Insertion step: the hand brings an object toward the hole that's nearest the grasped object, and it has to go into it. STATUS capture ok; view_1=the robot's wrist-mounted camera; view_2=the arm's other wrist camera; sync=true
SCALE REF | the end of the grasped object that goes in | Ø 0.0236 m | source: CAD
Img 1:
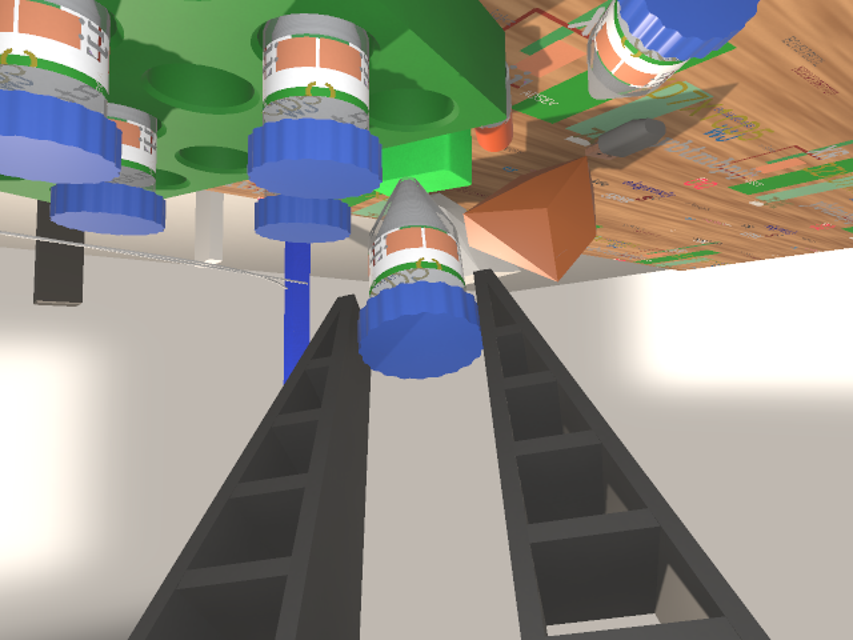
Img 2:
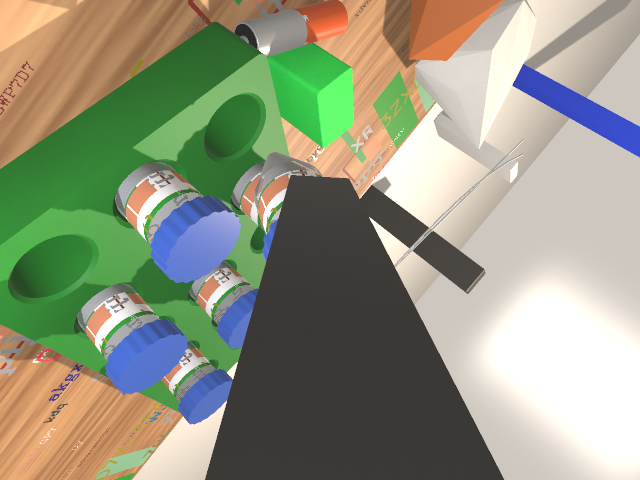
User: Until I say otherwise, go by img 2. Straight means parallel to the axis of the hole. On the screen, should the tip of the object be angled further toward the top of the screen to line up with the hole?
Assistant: No

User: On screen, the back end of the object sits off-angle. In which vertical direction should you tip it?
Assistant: Up

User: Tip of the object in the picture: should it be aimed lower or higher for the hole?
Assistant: lower

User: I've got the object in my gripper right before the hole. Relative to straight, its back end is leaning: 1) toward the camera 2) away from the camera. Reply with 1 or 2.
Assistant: 1
